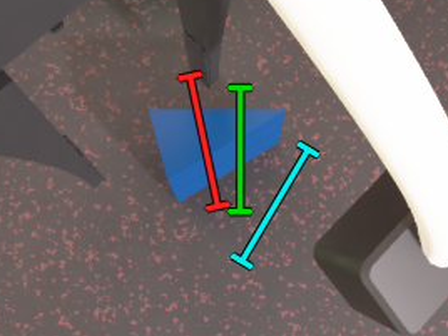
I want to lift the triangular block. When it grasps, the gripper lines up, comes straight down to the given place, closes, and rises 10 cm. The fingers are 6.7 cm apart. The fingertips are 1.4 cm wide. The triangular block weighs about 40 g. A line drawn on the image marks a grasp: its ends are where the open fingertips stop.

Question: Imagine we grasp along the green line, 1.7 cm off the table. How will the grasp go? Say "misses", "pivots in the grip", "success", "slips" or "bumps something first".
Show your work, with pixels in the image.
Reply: Open fingertips: (240, 87) and (240, 211)
Way in: clear.
The fingers overlap it by 2.3 cm from their tips.
Width at the pads: 1.7 cm
Once gripped, the pads press on it about 15° from head-on.
Weight: about 40 g
Center of mass: (204, 148), 1.9 cm horizontally from the middle of where it's gripped
The pads can hold that.
Answer: success
